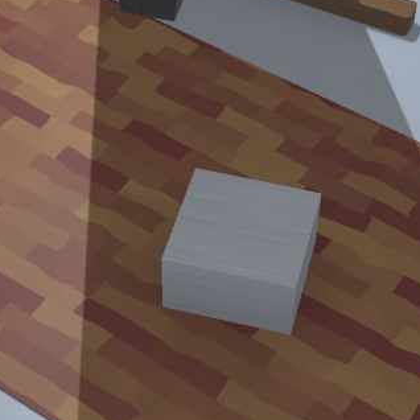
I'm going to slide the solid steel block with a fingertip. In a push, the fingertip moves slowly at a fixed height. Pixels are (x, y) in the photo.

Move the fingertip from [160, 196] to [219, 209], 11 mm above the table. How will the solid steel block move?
It slides, and turns clockwise by about 25° (seen from above).

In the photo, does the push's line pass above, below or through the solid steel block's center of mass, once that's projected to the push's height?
Above it

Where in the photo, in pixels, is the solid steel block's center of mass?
[242, 249]
